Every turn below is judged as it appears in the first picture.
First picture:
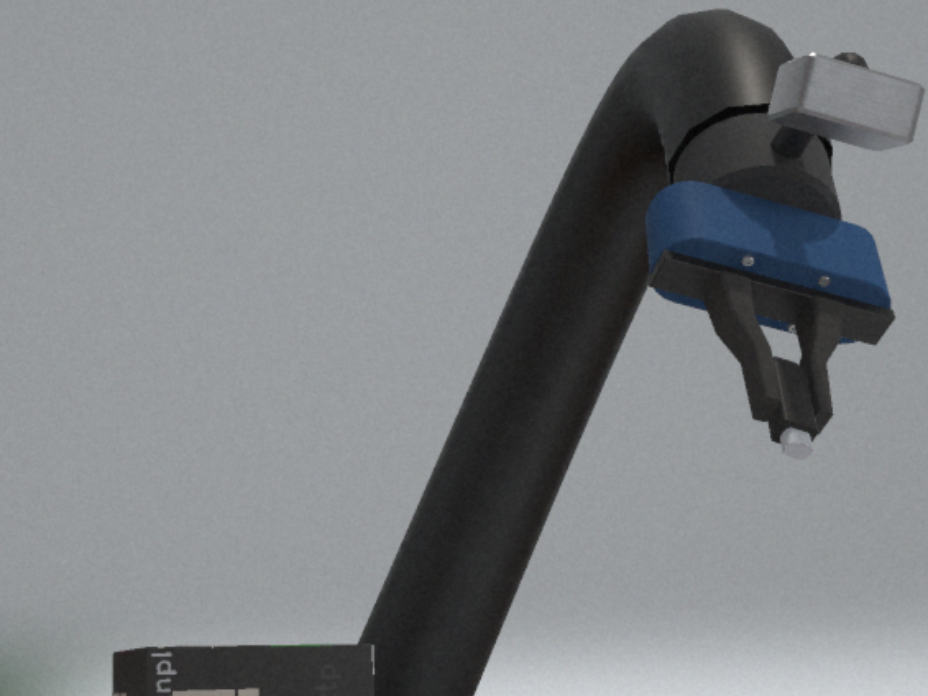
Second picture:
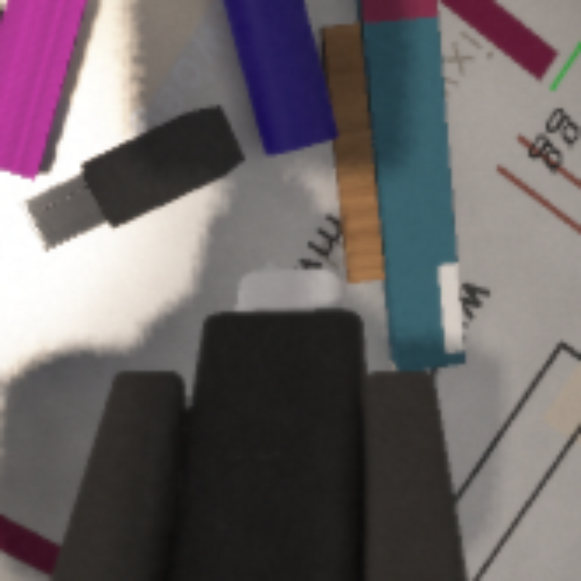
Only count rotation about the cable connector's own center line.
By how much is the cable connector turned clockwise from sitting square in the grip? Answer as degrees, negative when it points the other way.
3
